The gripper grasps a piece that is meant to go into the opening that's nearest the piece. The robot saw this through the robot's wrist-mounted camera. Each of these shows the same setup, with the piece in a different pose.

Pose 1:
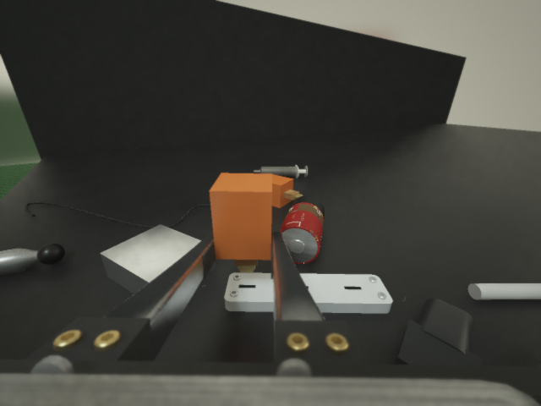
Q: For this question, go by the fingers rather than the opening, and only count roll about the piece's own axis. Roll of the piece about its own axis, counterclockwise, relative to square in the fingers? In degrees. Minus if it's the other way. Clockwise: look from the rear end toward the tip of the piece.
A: 0

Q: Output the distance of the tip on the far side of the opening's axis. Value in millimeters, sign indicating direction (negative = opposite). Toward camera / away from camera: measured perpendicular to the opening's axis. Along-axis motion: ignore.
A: 0.0

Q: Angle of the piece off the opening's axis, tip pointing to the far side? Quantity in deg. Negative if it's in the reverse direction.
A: 0

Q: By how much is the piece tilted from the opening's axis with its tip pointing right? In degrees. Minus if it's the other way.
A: 0
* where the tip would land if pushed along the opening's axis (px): (247, 286)
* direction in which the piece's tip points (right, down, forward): [-0.02, 0.91, 0.41]
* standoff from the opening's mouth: 11.9 mm

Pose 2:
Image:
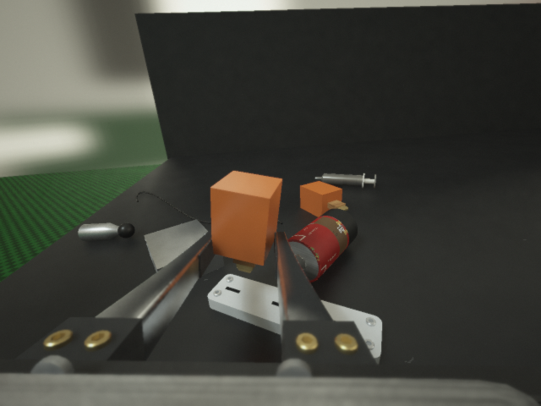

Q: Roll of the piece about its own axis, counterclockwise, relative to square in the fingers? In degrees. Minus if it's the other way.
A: -14

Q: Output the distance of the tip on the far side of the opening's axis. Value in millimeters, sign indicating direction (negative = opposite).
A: -4.0

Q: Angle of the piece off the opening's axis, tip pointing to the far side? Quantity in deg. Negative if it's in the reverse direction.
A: 5

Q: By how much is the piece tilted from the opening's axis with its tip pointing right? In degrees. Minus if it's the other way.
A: -7
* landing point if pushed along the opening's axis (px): (247, 291)
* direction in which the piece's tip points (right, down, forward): [-0.09, 0.90, 0.43]
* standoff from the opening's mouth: 16.2 mm

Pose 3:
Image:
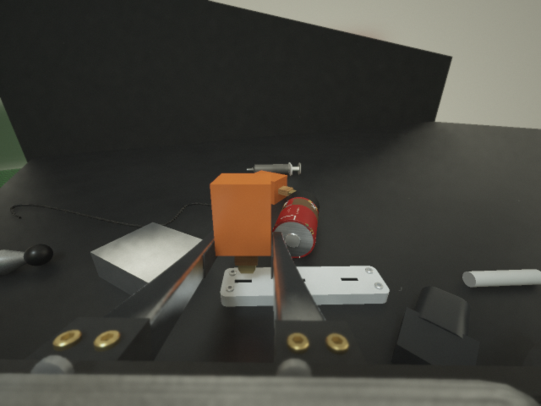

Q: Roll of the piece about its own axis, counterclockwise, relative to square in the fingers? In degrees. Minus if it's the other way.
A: 0

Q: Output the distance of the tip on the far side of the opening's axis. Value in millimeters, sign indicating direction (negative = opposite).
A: -2.1

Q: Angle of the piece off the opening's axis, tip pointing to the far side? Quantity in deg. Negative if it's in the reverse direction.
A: -6

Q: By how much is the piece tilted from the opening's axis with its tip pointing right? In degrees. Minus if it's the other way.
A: 0
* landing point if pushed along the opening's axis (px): (247, 283)
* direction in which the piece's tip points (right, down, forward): [0.00, 0.95, 0.31]
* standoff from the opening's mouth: 8.0 mm

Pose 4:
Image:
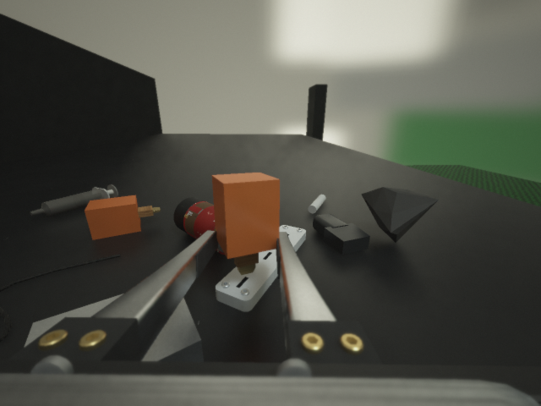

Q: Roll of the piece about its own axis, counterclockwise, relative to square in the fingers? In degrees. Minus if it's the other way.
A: 24

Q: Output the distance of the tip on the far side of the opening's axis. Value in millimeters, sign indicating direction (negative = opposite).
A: -2.0

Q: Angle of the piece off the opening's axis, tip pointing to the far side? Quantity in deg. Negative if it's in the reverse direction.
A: -5

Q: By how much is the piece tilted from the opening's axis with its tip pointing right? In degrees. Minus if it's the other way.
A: 0
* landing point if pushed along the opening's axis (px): (247, 284)
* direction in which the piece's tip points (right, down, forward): [0.00, 0.96, 0.27]
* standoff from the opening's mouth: 7.8 mm

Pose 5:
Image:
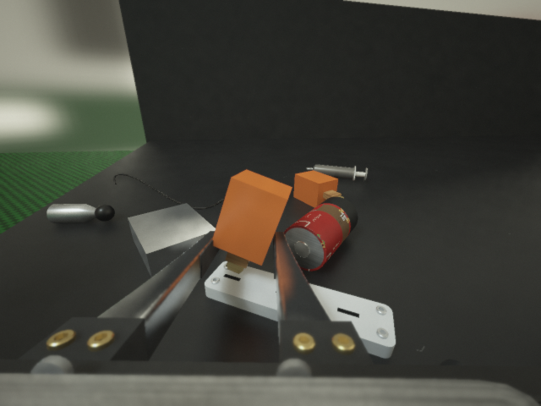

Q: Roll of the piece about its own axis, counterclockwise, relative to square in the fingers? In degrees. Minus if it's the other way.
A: -10

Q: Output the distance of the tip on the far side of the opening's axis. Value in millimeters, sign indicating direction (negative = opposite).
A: 2.1

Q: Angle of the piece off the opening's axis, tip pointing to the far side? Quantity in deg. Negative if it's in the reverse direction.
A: -1

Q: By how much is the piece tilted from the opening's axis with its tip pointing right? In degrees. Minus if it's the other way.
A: -19
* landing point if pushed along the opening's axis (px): (233, 274)
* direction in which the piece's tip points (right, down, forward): [-0.33, 0.89, 0.31]
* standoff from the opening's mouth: 3.0 mm

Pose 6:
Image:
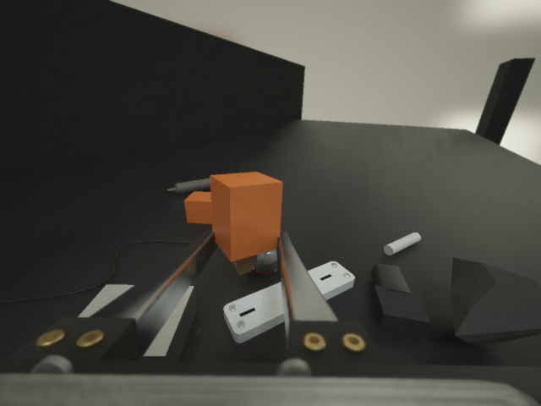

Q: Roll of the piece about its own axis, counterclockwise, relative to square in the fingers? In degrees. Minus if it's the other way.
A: 31

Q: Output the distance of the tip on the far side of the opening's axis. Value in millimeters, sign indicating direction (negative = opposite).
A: 2.5

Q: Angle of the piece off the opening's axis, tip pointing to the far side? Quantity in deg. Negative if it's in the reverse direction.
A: -5

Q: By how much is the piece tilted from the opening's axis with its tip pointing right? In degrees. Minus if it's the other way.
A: -2
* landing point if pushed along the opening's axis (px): (246, 309)
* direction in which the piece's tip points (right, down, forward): [-0.04, 0.95, 0.32]
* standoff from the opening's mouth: 30.1 mm

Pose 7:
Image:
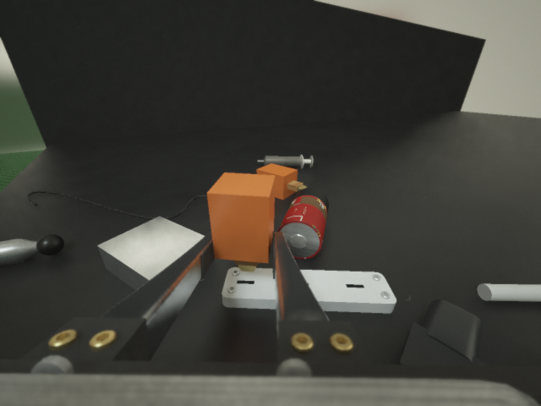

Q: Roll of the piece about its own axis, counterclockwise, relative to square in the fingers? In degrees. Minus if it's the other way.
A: -6

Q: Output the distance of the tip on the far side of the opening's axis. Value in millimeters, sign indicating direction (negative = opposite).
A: 3.1

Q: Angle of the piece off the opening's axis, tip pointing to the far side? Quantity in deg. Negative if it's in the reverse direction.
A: 0

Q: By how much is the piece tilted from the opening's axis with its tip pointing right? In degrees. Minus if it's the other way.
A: 0
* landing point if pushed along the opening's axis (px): (247, 278)
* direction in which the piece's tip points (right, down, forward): [-0.02, 0.89, 0.45]
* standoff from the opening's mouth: 6.3 mm

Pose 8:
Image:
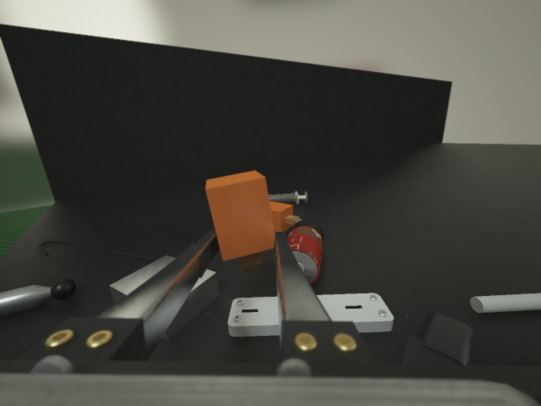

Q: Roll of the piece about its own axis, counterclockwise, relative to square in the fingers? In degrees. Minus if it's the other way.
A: 14

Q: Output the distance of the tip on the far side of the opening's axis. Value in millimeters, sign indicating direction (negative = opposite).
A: -2.9

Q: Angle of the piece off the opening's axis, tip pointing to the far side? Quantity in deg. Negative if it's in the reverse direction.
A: -1

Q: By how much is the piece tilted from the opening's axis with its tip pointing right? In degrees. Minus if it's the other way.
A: 6
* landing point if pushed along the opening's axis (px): (256, 313)
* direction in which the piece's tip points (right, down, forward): [0.16, 0.94, 0.29]
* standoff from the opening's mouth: 29.9 mm
